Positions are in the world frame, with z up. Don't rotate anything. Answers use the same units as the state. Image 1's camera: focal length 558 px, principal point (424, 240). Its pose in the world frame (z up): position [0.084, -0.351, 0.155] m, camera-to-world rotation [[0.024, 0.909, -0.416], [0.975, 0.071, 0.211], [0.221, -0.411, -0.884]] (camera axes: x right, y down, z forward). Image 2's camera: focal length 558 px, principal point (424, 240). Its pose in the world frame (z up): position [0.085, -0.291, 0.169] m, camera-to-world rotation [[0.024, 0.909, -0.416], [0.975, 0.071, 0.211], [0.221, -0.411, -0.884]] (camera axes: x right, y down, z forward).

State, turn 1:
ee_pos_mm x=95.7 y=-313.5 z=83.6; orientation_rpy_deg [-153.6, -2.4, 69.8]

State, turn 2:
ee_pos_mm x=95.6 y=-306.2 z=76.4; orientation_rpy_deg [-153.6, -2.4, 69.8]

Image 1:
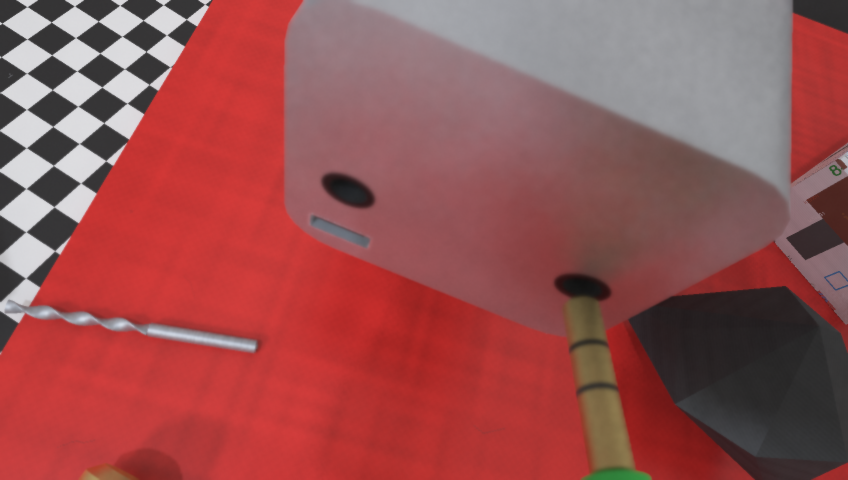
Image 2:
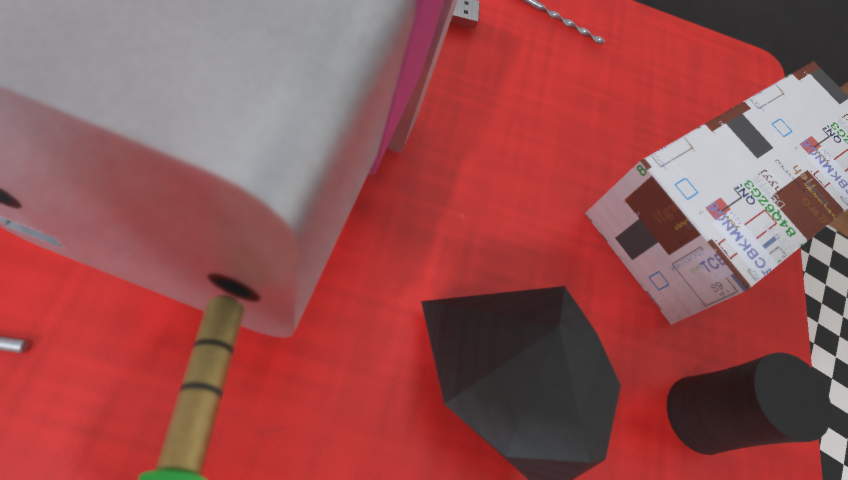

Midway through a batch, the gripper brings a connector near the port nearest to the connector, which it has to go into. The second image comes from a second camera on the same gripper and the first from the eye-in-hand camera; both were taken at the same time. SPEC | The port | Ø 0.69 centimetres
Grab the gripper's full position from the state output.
x=95.6 y=-306.2 z=76.4
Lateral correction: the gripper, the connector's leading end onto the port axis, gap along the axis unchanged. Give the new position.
x=95.6 y=-306.3 z=76.4
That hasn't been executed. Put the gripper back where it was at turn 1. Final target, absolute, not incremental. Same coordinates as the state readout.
x=95.7 y=-313.5 z=83.6
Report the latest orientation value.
[-153.6, -2.4, 69.8]
